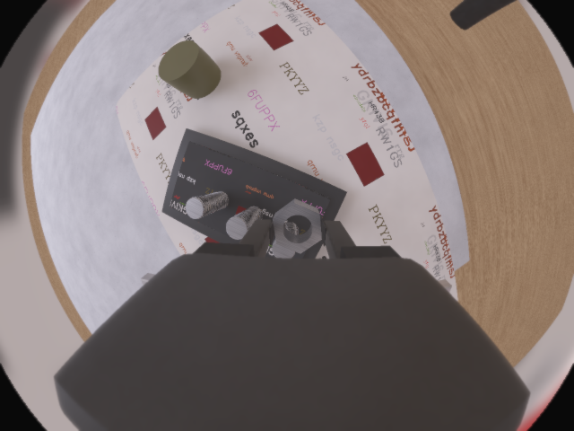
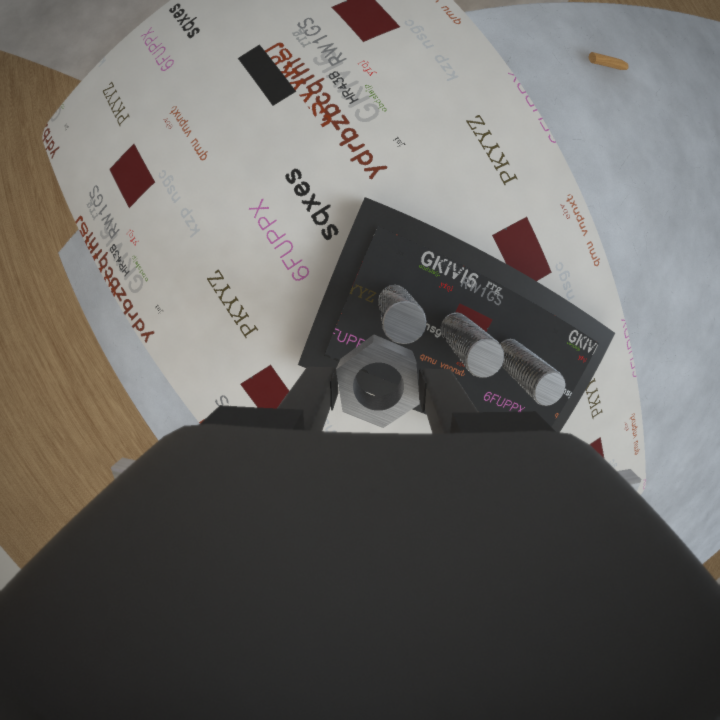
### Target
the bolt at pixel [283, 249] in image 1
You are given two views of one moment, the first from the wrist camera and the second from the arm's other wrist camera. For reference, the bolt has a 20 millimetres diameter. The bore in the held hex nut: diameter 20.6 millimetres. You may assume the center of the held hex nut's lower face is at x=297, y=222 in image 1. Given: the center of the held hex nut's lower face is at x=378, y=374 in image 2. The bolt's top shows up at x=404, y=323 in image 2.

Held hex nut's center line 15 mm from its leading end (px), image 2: x=378, y=385
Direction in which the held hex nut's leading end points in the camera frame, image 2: [0.06, -0.26, 0.96]
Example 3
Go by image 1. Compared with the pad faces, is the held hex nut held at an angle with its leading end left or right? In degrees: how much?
0°
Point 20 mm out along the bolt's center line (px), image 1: x=280, y=259
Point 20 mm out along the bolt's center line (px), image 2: x=410, y=335
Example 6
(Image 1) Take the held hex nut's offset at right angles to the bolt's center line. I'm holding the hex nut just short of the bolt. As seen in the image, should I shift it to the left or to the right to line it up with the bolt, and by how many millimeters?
To the left, 5.4 mm
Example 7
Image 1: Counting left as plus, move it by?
5.4 mm
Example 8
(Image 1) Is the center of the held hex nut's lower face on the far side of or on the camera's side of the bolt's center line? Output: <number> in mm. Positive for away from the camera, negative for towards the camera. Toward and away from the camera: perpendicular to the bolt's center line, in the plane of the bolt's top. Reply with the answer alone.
-25.3
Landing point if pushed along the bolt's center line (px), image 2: x=378, y=373
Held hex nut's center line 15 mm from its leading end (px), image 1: x=297, y=228
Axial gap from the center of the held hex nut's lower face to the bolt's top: 1.5 mm
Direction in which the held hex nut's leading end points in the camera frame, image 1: [0.06, -0.26, 0.96]
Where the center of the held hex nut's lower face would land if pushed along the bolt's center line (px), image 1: x=297, y=221
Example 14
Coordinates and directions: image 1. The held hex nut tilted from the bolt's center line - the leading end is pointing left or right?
Left
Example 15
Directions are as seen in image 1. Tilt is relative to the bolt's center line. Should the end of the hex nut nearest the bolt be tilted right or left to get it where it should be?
right
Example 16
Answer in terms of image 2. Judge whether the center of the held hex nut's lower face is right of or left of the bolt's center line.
Left
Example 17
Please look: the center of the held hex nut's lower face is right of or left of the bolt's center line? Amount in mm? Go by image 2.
Left, 16.1 mm
